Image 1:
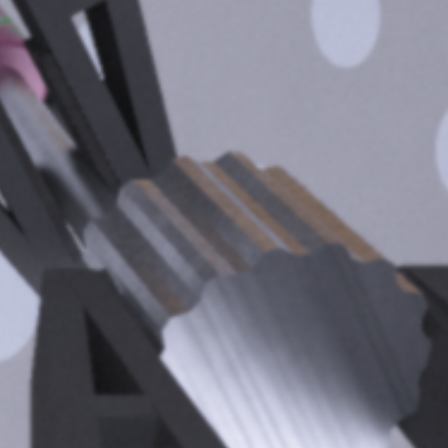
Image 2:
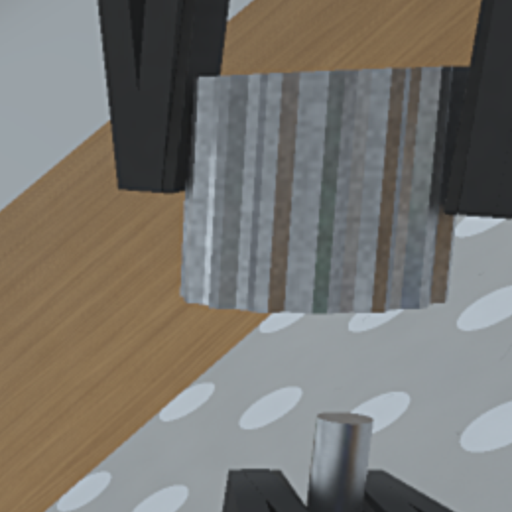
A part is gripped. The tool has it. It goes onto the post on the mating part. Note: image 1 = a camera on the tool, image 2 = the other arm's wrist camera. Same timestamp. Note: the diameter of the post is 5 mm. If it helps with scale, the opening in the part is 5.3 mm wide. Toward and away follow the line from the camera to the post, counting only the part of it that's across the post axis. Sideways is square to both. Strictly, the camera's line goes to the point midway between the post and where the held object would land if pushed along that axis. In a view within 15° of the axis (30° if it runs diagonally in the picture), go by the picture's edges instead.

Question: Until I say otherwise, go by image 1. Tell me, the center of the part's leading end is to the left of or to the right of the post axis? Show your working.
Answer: Leading end at (195, 274), post at (112, 241)
Gap along the axis ≈ 11.2 mm
Pushed straight on, it lands at (157, 225)
Its miss has a component of 42.2 px right
Scale that way ≈ 10.59 px/mm
Offset = 42.2 / 10.59 = 4.0 mm
Answer: Right
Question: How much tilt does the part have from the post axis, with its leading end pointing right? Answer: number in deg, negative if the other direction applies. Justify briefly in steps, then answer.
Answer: Leading end at (195, 274)
10 mm back along its center line: (240, 324)
If it were straight, that would be at (235, 324)
The difference has a component of 4.7 px right
At about 11.97 px/mm, that's 4.7 / 11.97 = 0.4 mm
Its back end leans asin(0.4 / 10) = 2° that way, so its leading end points left
Answer: -2
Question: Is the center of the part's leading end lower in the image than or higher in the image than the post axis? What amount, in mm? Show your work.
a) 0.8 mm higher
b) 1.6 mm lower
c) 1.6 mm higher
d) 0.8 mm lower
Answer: Leading end at (195, 274), post at (112, 241)
Gap along the axis ≈ 11.2 mm
Pushed straight on, it lands at (157, 225)
Its miss has a component of 16.1 px toward the top of the picture
Scale that way ≈ 9.92 px/mm
Offset = 16.1 / 9.92 = 1.6 mm
Answer: c
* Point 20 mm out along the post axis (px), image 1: (179, 336)
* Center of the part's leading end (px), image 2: (310, 297)
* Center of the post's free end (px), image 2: (345, 417)
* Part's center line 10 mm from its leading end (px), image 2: (318, 185)
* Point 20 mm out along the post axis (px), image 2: (372, 199)
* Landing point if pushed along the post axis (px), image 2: (296, 416)
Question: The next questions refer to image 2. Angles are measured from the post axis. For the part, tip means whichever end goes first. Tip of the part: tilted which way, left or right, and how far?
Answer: 2° to the right
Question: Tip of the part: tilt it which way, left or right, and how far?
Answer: 2° to the left
